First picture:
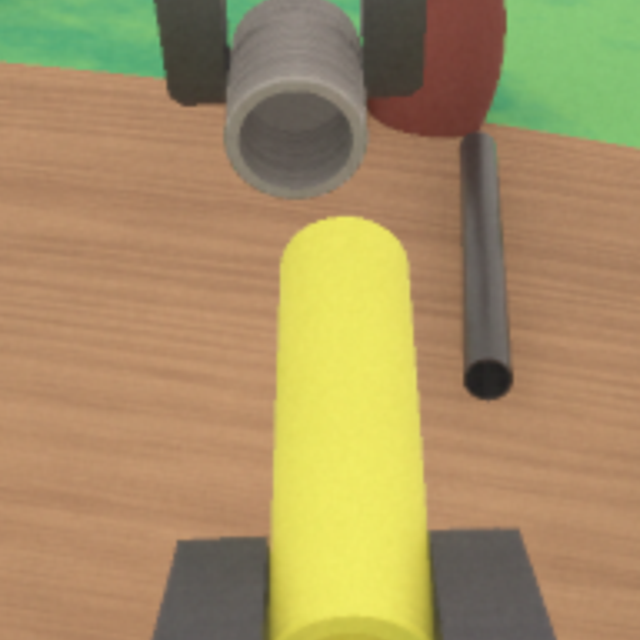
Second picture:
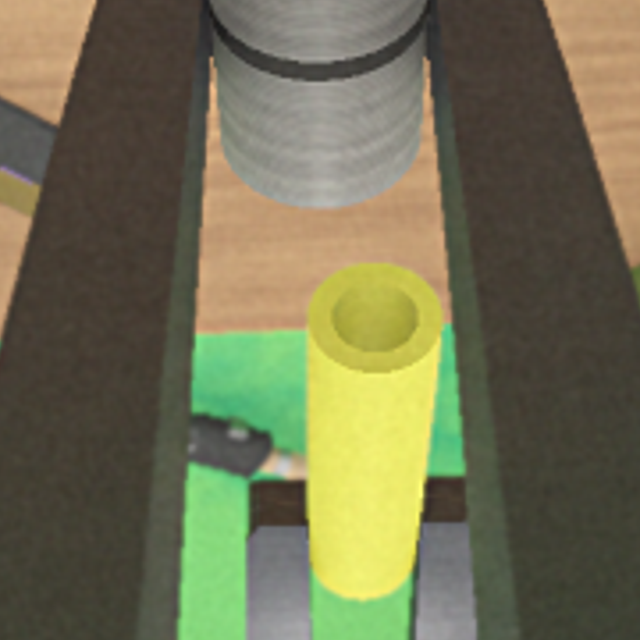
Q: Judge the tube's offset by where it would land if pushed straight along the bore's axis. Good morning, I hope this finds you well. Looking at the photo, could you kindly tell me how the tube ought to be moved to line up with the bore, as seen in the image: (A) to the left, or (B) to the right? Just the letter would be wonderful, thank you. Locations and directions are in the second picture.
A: A
